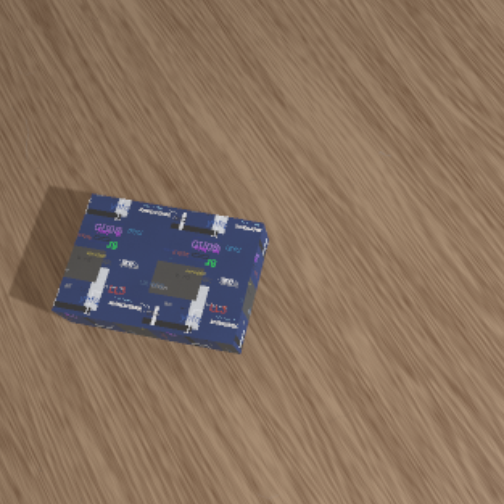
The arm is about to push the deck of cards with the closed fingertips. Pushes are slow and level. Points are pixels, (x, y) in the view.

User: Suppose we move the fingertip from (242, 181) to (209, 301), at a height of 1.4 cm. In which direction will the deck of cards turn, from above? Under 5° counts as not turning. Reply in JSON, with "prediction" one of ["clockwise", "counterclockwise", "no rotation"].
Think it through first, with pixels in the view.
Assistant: In the view, it goes mostly down.
The center of mass is at (165, 273). Projected to the push's height, it's at (162, 269).
The push's line passes right of the center of mass.
Pushing down, right of the center of mass, turns it clockwise.
Answer: {"prediction": "clockwise"}
